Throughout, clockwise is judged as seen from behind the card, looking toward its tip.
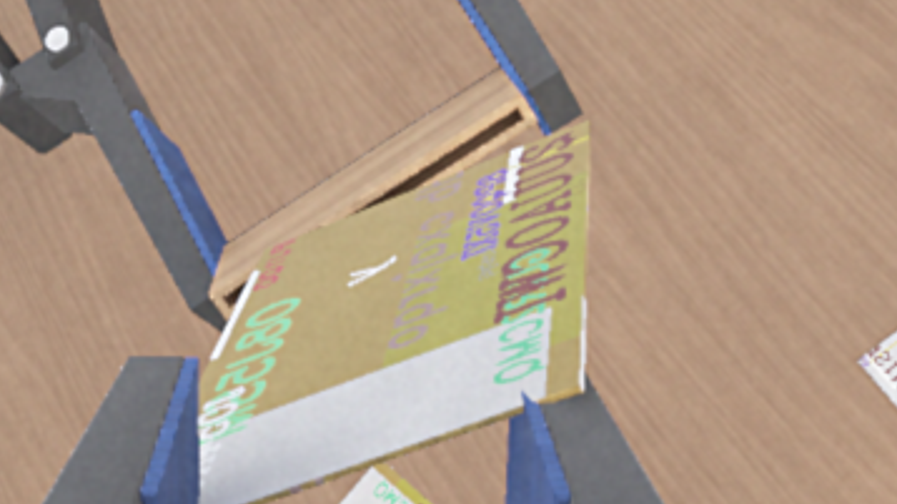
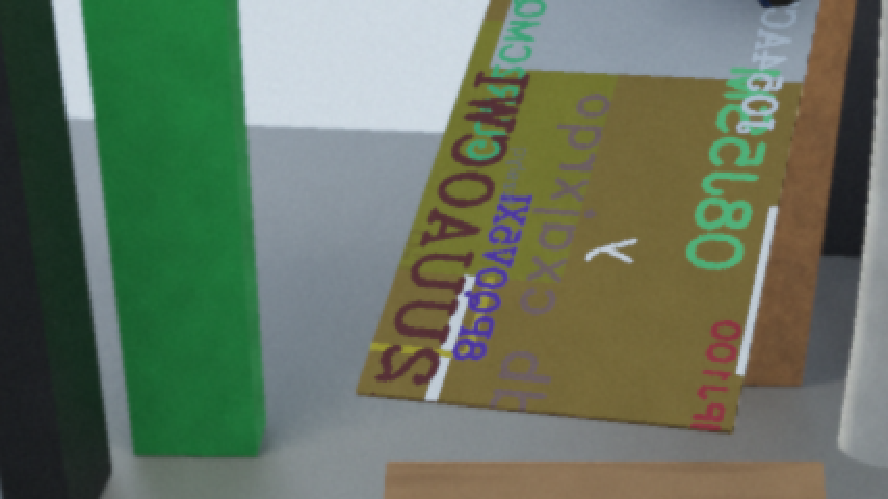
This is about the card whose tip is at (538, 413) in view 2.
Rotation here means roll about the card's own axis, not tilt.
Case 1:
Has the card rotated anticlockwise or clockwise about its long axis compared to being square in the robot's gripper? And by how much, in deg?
Anticlockwise, 26 degrees
